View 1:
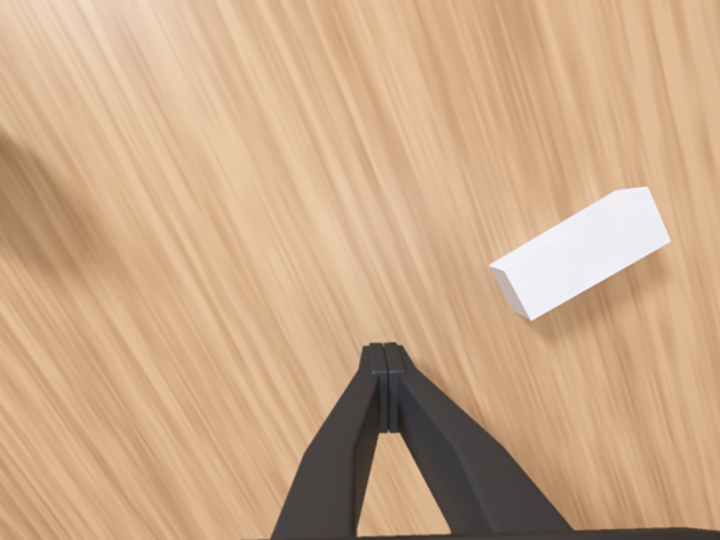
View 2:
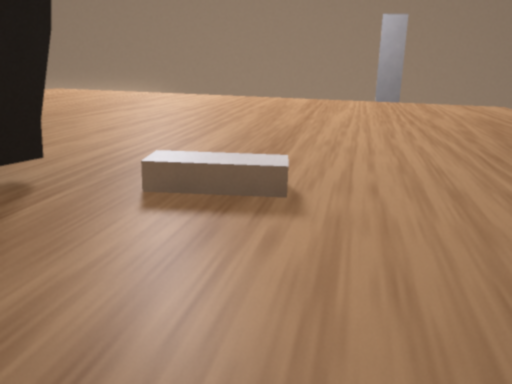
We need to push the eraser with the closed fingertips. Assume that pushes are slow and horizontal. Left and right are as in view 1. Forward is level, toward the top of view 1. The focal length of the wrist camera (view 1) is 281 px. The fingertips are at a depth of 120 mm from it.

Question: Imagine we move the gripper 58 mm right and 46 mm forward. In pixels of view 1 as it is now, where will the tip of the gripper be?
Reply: (529, 260)

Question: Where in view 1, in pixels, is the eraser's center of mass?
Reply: (574, 254)

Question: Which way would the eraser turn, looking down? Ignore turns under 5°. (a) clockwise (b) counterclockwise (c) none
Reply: a

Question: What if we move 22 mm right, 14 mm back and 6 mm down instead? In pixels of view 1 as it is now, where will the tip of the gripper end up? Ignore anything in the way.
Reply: (429, 390)

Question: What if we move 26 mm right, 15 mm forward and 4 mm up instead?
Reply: (447, 338)

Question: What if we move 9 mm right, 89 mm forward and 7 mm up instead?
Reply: (414, 142)

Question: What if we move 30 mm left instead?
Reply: (312, 369)
